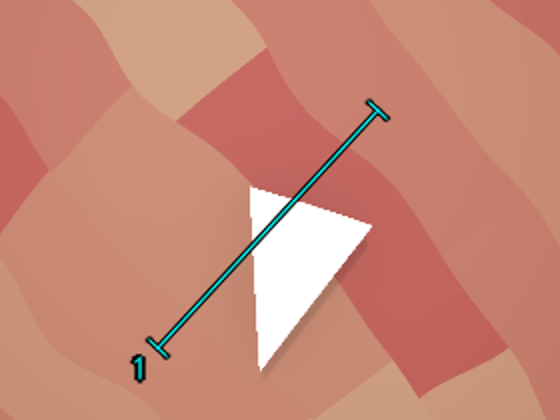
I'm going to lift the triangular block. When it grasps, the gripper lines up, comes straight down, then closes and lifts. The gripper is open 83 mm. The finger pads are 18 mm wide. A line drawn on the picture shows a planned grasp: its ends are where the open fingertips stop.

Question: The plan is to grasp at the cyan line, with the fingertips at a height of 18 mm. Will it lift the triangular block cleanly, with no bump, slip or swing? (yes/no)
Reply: no
